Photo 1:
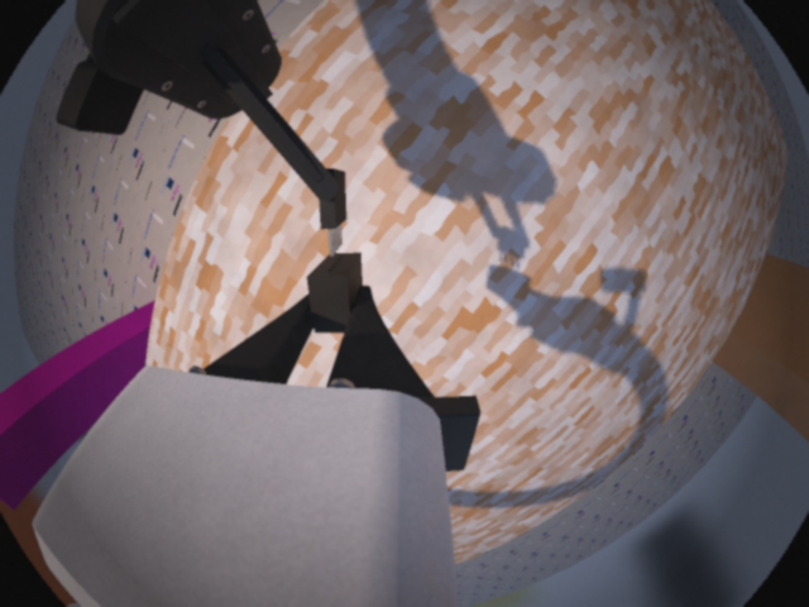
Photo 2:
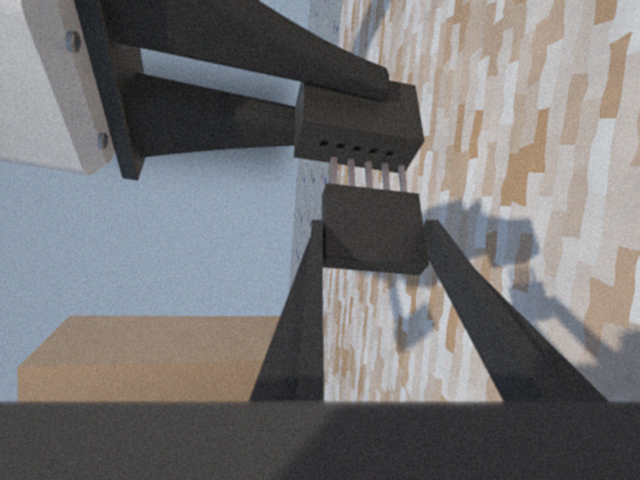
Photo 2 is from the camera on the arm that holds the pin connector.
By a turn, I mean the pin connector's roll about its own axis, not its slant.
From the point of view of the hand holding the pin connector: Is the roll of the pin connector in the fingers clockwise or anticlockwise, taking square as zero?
clockwise
